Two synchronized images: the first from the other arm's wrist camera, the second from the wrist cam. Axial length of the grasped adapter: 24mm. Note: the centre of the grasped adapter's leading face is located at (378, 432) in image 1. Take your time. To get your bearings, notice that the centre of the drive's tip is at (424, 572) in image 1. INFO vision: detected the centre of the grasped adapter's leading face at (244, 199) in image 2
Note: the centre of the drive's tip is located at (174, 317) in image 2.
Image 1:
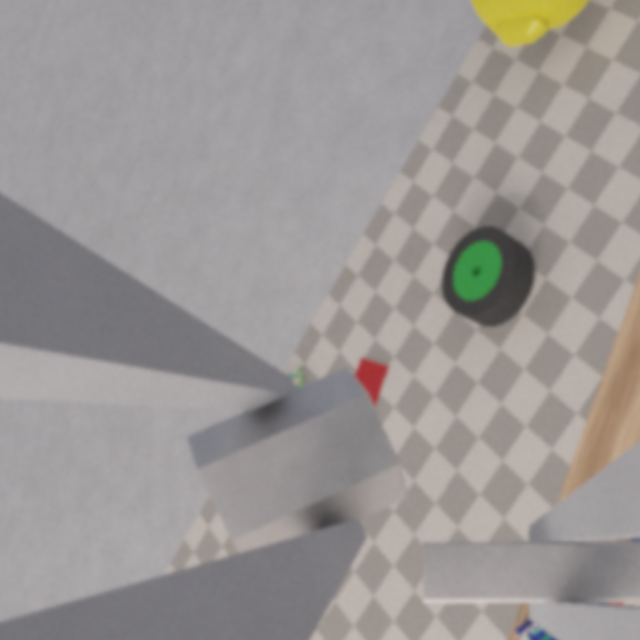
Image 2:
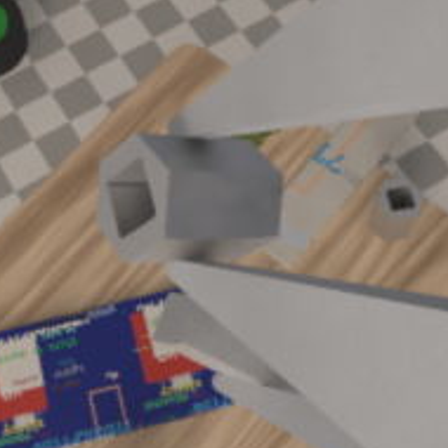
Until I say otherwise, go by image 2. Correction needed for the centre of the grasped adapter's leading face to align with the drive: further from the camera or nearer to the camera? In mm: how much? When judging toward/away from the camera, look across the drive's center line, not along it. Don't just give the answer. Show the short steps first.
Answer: Image 2: leading end at (244, 199), drive at (174, 317)
Image 1: leading end at (378, 432), drive at (424, 572)
Let g be the gap along the axis, d the offset away from image 2's camera, and s the offset downward in image 2
s ≈ -24.0 mm
In image 2 it looks -2.1 mm out along the axis: 0.85 g + 0.53 d + 0.04 s = -2.1
In image 1 it looks 6.5 mm out along the axis: 1.0 g - 0.03 d - 0.01 s = 6.5
Solving: g = 5.9 mm, d = -11.6 mm
So: 11.6 mm further
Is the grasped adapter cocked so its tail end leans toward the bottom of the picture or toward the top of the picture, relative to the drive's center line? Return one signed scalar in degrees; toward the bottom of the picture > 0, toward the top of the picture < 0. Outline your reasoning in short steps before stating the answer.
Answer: Leading end at (244, 199)
20 mm back along its center line: (152, 198)
If it were straight, that would be at (153, 145)
The difference has a component of 48.2 px toward the bottom of the picture
At about 6.3 px/mm, that's 48.2 / 6.3 = 7.7 mm
Its tail end leans asin(7.7 / 20) = 23° that way, so its leading end points toward the top of the picture
So: 23
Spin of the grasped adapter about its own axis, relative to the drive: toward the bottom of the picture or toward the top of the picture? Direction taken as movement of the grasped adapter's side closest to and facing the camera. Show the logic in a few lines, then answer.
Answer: Across its leading end, its midline runs from (230, 152) to (259, 248)
Matched to the drive, that would run from (243, 147) to (245, 252)
So it's rolled about 23° toward the top of the picture
So: Up
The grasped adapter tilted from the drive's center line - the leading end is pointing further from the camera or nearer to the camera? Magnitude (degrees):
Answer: 14° further
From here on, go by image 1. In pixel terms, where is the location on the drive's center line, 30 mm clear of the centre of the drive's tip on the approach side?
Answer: (234, 573)
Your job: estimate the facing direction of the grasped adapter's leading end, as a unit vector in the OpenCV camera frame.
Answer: [0.89, -0.42, 0.18]
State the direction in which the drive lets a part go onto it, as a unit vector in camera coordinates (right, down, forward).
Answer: [1.00, 0.00, 0.04]
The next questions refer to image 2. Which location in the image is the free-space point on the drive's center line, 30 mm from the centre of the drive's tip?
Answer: (37, 249)
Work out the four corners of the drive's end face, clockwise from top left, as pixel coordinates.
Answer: (168, 292), (197, 294), (179, 344), (151, 340)
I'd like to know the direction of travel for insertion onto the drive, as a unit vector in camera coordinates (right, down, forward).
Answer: [0.79, 0.46, 0.41]
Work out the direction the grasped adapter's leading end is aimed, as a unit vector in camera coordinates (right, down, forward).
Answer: [0.80, 0.04, 0.59]
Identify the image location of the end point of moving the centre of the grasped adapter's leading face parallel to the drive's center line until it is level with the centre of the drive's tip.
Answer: (270, 214)
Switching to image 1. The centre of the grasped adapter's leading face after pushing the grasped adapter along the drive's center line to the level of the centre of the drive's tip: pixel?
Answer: (420, 432)
